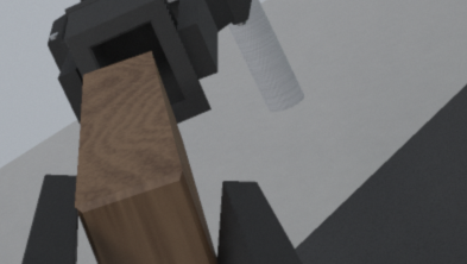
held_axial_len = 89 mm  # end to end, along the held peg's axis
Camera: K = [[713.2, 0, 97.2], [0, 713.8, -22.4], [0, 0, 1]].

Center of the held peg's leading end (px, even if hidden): (133, 105)
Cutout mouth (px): (138, 74)
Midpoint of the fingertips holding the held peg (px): (149, 220)
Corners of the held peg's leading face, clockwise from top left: (88, 75), (148, 54), (177, 135), (118, 154)
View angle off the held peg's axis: 20 degrees
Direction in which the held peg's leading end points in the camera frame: [0.00, -0.18, 0.98]
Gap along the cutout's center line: 27.9 mm
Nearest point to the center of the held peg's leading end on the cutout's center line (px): (143, 100)
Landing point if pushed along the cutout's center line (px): (129, 79)
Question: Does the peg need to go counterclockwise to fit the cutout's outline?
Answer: Yes
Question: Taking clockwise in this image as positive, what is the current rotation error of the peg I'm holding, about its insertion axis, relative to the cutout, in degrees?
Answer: +5°
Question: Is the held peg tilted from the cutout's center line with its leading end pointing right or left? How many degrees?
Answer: 0 degrees
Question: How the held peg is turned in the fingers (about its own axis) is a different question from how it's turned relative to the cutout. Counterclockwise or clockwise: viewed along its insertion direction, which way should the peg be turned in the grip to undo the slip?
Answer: It should be turned clockwise in the grip.
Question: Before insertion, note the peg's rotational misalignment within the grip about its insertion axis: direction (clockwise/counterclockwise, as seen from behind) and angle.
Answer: Counterclockwise, 22°
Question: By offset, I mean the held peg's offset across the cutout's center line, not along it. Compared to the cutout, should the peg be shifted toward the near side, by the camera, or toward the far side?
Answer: Toward the near side, 1.2 mm.
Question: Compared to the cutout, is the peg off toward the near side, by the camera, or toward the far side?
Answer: Toward the far side, 1.2 mm.
